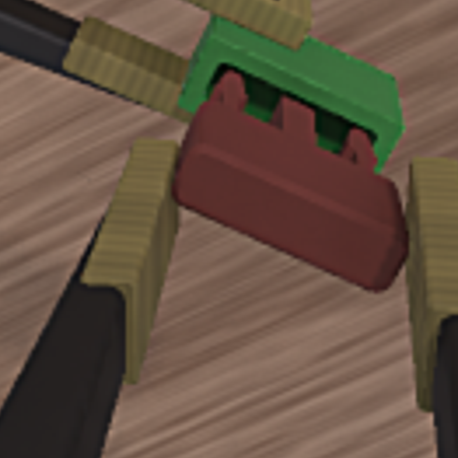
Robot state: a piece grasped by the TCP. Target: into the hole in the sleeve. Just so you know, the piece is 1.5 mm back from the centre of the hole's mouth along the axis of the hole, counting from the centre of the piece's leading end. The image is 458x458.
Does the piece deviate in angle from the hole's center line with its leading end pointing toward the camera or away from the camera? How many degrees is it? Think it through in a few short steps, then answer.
If it were straight, the piece would be seen about 22° from end-on
It's seen about 20° from end-on
Its back end leans 22 - 20 = 2° toward the camera, so its leading end points away from the camera
So: away, 2 degrees
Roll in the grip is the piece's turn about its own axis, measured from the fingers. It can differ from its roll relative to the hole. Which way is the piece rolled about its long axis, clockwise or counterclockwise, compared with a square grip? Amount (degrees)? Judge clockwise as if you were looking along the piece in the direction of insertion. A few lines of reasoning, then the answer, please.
Across its leading end, its midline runs from x=218, y=87 to x=358, y=151
Square in the fingers, that would run from x=211, y=115 to x=366, y=123
So it's rolled about 23° clockwise
So: clockwise, 23 degrees
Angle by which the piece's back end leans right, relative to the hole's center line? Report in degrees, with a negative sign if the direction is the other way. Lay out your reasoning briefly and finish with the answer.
Leading end at x=289, y=119
30 mm back along its center line: x=290, y=190
If it were straight, that would be at x=284, y=200
The difference has a component of 5.3 px right
At about 7.12 px/mm, that's 5.3 / 7.12 = 0.7 mm
Its back end leans asin(0.7 / 30) = 1° that way, so its leading end points left
So: 1
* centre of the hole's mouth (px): x=290, y=116
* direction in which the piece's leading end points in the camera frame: [0.09, -0.29, 0.95]
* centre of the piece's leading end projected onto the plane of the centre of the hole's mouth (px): x=289, y=115
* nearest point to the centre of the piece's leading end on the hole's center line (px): x=290, y=119
